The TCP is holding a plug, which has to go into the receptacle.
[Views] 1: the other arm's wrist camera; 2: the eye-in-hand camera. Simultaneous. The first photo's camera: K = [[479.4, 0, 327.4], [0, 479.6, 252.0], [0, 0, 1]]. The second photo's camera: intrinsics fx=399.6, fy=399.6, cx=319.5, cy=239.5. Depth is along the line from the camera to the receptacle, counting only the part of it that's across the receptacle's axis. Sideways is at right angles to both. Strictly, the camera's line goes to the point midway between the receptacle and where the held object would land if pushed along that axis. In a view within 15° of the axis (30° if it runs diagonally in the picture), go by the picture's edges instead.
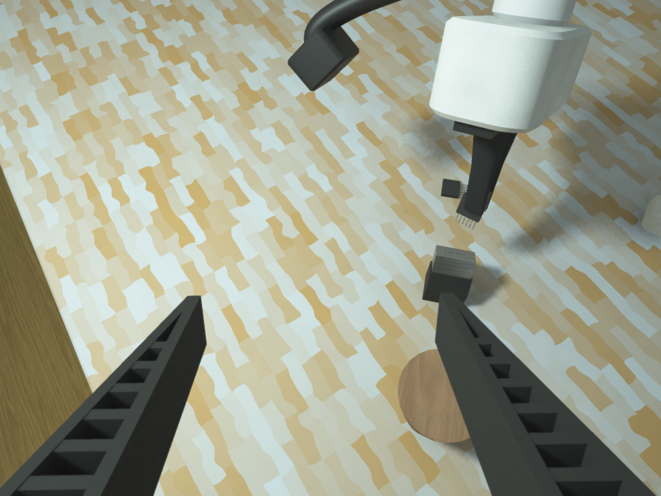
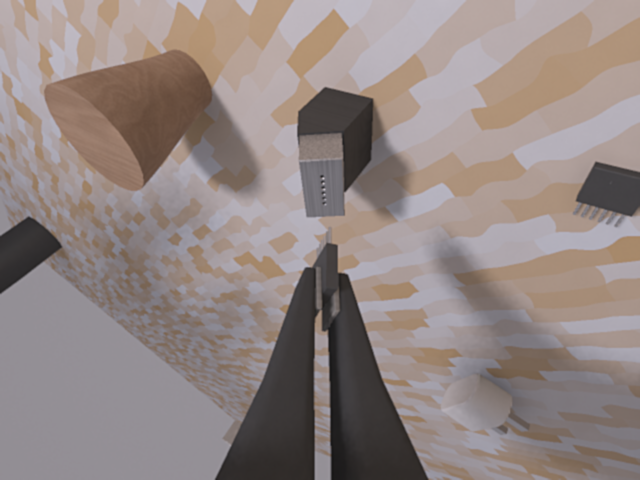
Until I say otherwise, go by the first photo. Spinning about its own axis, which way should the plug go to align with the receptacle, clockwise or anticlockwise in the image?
It should go anticlockwise.

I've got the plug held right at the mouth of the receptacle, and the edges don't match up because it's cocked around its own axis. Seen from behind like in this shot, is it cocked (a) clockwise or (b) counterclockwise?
a

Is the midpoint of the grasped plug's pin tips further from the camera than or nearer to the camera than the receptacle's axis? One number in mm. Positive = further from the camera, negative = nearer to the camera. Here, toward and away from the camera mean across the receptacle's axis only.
-0.1

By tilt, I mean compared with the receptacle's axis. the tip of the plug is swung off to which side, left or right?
left

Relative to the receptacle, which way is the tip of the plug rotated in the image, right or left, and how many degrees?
Left, 8.1 degrees

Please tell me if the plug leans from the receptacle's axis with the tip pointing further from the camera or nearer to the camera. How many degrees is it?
0.3° further

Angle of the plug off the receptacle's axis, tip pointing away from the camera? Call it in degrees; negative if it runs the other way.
0.3

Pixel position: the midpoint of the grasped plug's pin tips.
(463, 225)

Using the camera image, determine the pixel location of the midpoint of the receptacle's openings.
(455, 253)

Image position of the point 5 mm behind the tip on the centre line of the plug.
(466, 218)

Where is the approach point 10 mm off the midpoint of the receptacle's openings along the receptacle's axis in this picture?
(459, 240)

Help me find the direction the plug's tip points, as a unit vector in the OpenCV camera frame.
[-0.23, 0.81, 0.54]

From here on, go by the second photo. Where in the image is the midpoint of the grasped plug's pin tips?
(323, 238)

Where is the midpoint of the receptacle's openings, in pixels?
(323, 190)

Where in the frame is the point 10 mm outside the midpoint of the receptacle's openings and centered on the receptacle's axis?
(323, 210)

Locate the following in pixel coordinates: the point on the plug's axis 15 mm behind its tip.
(323, 280)

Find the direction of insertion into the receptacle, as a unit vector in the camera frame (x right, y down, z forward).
[-0.01, -0.76, 0.65]

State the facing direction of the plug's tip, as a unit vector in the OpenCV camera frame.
[0.01, -0.84, 0.54]

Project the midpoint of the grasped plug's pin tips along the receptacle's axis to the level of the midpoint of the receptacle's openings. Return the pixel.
(323, 190)

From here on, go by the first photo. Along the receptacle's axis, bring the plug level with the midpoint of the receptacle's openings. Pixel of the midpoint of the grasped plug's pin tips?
(455, 253)
